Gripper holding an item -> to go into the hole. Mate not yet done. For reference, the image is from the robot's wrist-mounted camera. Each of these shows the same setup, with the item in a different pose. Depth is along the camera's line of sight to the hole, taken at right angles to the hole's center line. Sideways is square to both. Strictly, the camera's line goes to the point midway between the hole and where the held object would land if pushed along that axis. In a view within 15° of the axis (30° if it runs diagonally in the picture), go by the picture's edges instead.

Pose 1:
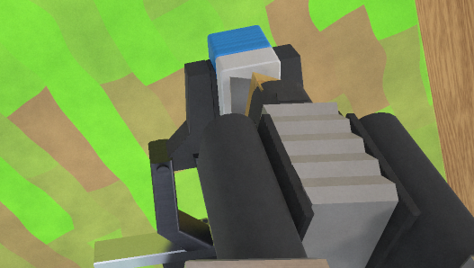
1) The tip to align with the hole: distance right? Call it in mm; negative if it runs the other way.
-4.1

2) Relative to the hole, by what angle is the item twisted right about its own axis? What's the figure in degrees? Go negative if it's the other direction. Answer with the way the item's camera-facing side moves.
+10

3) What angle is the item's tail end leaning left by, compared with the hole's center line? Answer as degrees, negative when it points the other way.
-1
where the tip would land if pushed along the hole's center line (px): (263, 94)

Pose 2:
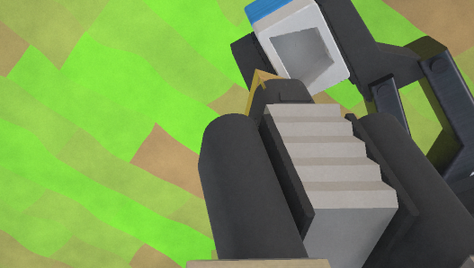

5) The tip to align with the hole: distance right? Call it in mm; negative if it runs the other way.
+13.8

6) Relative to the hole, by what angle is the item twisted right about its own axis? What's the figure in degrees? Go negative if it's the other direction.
+36

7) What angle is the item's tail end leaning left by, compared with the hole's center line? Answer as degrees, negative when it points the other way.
-1
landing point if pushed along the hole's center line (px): (266, 94)

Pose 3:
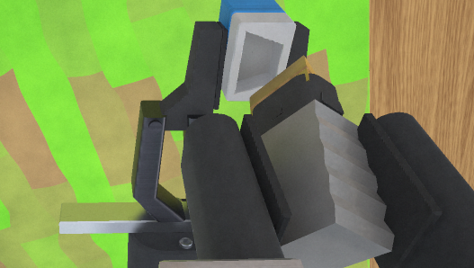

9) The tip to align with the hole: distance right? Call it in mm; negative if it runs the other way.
-4.0

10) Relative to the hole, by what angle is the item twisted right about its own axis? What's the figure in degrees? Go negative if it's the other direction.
+31

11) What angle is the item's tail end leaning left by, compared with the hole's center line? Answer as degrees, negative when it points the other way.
+17
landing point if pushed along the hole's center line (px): (278, 67)

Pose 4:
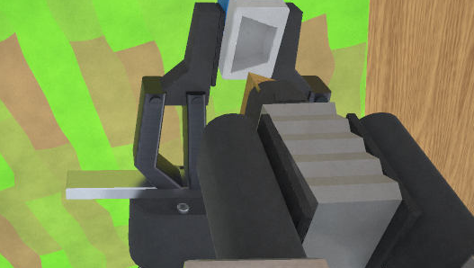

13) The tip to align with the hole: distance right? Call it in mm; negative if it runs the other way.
+5.1

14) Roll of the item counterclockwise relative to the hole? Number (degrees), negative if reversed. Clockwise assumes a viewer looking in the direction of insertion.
0

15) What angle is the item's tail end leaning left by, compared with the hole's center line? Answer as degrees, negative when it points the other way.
-4
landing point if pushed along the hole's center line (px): (242, 59)

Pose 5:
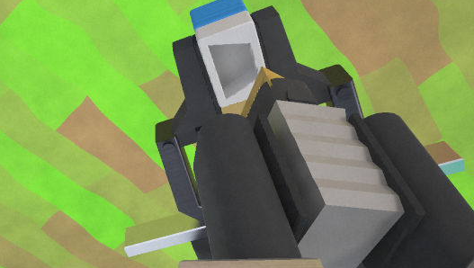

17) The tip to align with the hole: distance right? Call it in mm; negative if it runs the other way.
-5.1

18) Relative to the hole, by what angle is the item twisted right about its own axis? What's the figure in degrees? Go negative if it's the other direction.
+33

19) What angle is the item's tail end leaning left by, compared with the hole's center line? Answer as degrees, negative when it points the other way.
-1
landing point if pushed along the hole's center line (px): (257, 76)
